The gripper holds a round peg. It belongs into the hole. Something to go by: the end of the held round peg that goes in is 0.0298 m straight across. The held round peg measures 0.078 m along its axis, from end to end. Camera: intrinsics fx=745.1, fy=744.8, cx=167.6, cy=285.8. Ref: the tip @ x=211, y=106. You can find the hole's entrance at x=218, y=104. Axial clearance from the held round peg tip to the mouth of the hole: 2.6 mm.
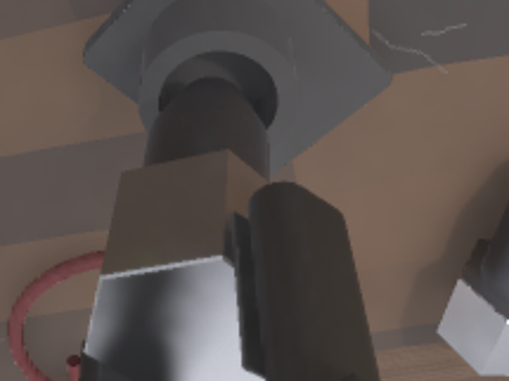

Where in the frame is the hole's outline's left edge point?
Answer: x=158, y=106
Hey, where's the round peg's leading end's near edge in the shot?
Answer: x=210, y=76
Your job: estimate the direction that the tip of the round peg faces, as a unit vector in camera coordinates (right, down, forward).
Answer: [0.09, -0.72, 0.68]
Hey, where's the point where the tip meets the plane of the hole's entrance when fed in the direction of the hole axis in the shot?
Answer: x=211, y=101
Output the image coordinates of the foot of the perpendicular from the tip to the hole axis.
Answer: x=218, y=110
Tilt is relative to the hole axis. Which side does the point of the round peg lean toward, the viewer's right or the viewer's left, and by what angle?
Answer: The viewer's right, 3°
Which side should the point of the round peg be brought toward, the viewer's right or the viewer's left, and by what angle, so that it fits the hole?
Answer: The viewer's left, 3°
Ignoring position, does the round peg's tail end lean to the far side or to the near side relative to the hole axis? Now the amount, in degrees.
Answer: Near side, 2 degrees
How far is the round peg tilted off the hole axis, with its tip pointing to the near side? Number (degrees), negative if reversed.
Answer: -2
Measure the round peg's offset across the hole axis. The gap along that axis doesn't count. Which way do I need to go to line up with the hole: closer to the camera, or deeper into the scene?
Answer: Deeper into the scene.
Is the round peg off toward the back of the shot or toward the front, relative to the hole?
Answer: Toward the front
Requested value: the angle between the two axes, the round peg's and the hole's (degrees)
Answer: 3 degrees
